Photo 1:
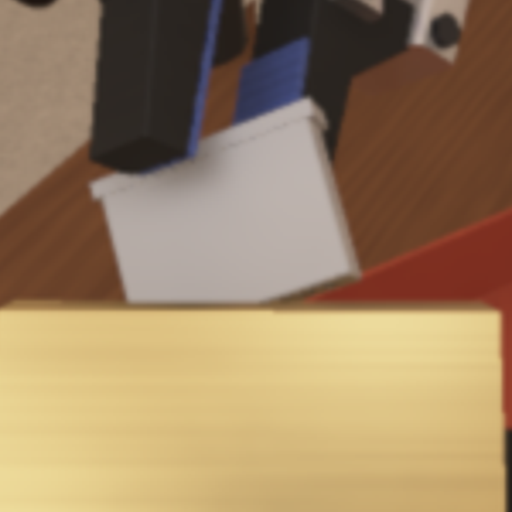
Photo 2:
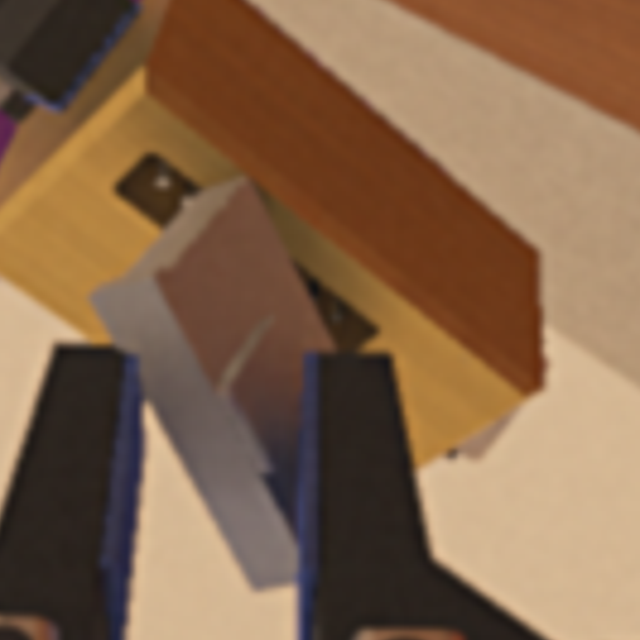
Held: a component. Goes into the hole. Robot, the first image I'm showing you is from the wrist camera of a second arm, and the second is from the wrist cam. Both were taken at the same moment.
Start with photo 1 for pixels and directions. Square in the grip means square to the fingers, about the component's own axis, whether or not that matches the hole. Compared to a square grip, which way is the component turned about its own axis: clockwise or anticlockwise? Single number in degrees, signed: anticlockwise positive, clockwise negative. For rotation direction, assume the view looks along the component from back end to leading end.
28.9

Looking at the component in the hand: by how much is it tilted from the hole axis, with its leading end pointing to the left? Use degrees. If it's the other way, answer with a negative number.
-15.0

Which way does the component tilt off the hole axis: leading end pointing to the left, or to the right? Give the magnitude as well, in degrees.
15.0° right

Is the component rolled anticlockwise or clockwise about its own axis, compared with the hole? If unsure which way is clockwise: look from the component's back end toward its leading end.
Clockwise

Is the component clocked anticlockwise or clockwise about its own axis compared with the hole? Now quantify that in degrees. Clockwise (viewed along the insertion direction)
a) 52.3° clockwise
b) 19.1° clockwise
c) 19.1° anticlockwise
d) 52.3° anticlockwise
b

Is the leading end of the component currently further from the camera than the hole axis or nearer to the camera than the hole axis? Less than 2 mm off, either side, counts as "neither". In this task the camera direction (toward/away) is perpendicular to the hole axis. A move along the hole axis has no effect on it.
neither

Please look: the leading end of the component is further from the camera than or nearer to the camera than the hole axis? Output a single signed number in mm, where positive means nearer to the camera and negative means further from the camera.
0
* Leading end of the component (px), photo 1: [248, 313]
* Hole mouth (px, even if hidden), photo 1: [205, 341]
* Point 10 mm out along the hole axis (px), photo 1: [207, 257]
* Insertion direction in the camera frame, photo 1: [0.00, 0.99, -0.16]
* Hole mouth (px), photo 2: [249, 262]
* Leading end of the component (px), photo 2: [289, 314]
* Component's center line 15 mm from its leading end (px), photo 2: [230, 404]
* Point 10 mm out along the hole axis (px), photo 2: [233, 333]
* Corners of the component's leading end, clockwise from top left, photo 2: [196, 191], [249, 173], [379, 432], [326, 444]
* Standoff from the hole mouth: 3 mm
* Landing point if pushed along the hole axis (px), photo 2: [294, 290]
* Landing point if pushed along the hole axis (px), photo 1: [248, 342]
